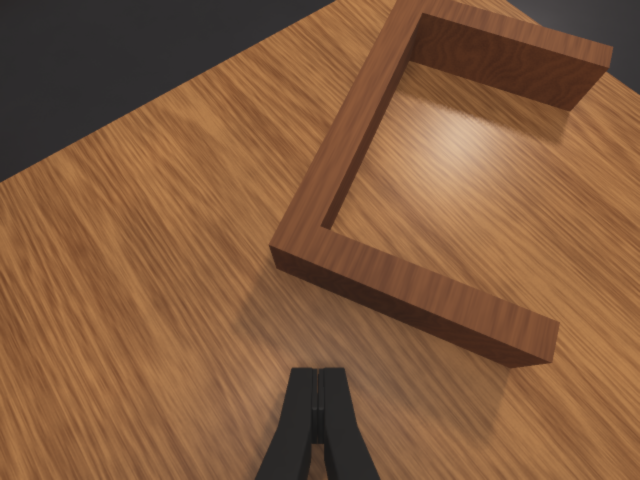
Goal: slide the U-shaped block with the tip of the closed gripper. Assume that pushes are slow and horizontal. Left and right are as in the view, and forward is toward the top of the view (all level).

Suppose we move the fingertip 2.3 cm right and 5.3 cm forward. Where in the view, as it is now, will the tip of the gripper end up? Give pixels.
[370, 255]

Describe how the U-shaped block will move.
It slides along with almost no turn.

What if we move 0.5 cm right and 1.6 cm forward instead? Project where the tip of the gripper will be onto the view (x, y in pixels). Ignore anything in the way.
[329, 342]

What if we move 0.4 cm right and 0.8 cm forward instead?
[328, 363]

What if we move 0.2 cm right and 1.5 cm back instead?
[322, 428]

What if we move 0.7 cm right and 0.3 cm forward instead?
[337, 375]

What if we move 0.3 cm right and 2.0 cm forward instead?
[325, 331]

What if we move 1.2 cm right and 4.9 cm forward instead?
[345, 263]
